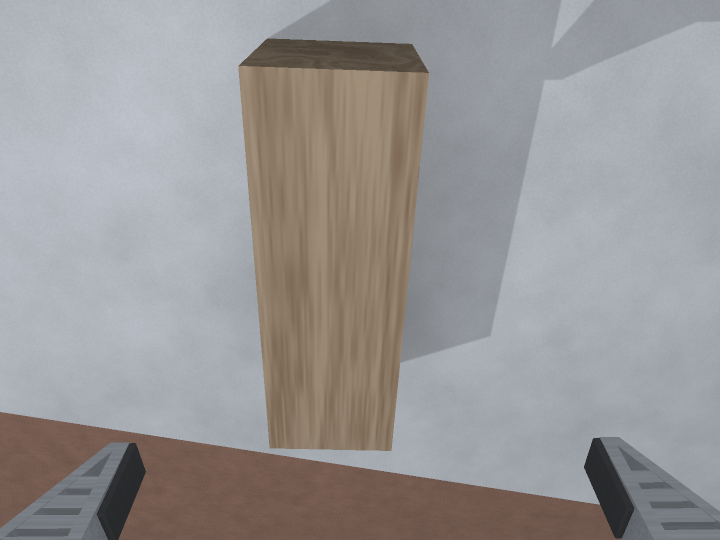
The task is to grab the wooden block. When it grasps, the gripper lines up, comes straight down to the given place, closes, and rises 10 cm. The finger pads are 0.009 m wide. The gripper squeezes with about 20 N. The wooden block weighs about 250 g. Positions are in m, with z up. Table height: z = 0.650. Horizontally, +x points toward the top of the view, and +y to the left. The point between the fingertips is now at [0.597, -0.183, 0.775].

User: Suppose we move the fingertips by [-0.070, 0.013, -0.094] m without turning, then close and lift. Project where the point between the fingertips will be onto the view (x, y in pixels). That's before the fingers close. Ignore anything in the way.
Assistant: [331, 384]

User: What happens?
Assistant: It's held firmly, and lifts cleanly.

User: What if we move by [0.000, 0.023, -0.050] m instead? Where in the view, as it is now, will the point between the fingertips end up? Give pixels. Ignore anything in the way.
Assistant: [284, 317]
